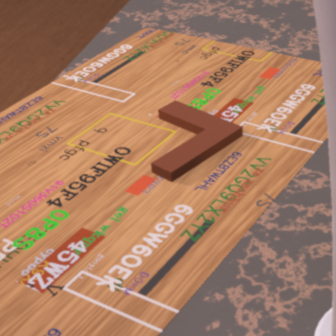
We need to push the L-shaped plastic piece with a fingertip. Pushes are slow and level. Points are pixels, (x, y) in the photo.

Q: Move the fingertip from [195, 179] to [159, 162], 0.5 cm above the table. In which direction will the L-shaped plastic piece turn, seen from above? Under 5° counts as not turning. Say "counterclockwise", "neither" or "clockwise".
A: clockwise
